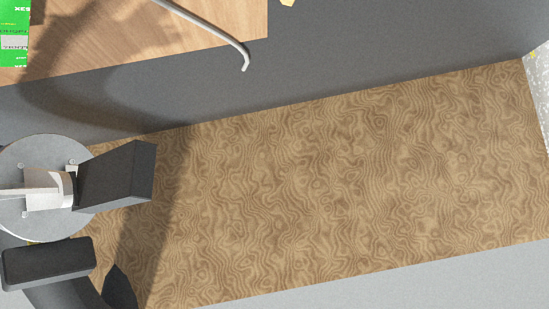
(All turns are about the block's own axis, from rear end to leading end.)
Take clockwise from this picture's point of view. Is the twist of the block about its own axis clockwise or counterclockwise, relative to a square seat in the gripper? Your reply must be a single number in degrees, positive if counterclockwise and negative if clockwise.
-15.1
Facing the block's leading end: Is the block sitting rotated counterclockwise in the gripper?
no
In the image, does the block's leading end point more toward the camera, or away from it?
toward
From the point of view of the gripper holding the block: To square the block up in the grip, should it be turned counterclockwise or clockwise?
clockwise
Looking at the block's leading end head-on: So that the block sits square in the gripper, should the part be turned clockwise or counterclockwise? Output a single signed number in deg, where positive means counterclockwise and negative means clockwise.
+15.1
